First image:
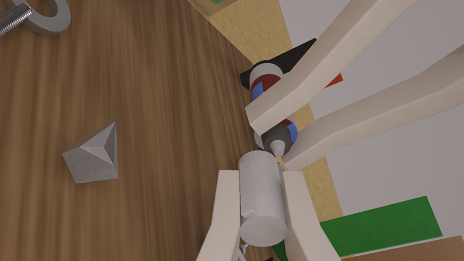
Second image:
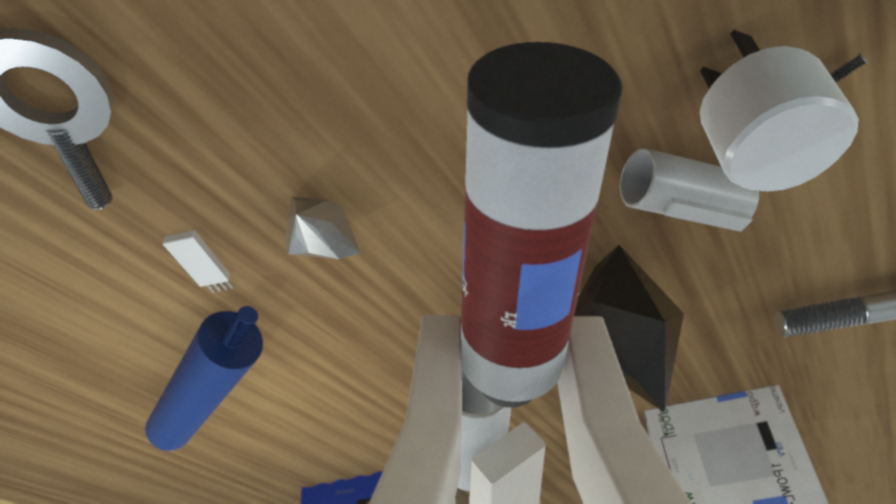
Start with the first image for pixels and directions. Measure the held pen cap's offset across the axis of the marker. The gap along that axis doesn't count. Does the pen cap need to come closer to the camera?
No.
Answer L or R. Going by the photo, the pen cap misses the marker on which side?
L
